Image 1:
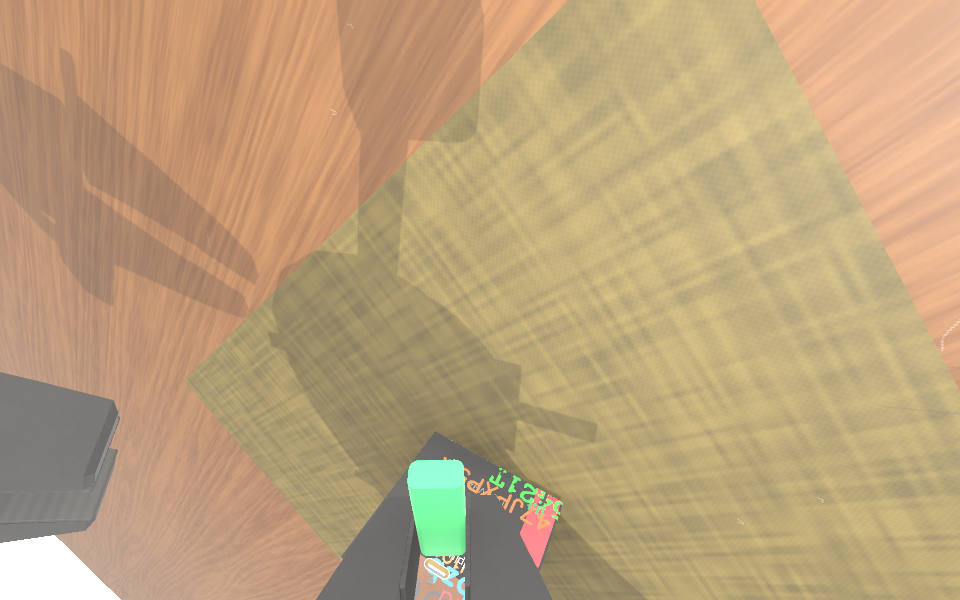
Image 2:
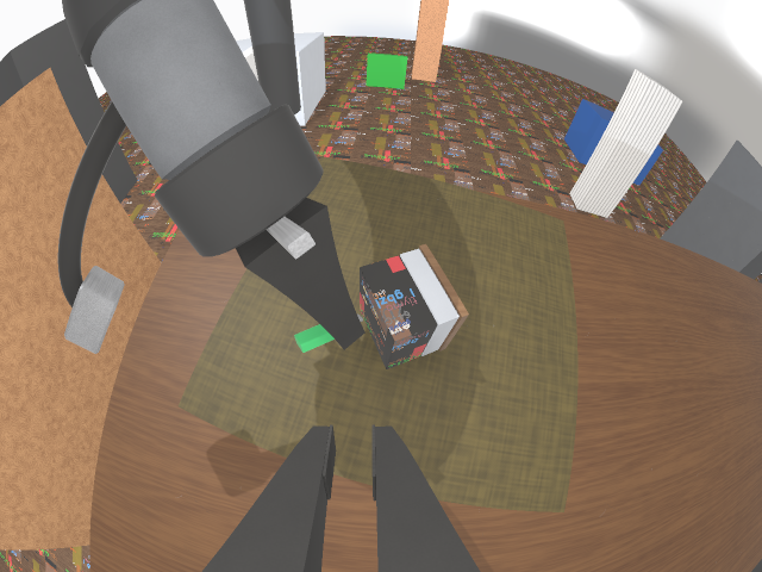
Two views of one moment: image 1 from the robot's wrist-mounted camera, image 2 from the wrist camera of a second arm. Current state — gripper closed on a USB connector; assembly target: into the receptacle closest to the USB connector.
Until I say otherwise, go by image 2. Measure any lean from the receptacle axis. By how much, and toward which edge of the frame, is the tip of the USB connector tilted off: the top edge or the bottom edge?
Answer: 5° toward the top edge
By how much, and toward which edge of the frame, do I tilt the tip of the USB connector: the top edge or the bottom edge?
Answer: 5° toward the bottom edge
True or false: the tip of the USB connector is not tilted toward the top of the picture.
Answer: False
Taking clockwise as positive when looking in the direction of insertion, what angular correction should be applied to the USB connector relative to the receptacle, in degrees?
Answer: 28°
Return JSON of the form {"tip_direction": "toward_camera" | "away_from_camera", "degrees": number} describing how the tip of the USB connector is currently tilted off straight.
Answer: {"tip_direction": "away_from_camera", "degrees": 11}
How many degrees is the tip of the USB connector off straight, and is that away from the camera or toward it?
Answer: 11°, away from the camera
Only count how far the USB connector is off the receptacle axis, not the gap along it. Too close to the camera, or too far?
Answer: Too far.
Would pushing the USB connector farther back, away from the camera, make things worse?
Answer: Yes
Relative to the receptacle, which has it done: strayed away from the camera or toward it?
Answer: away
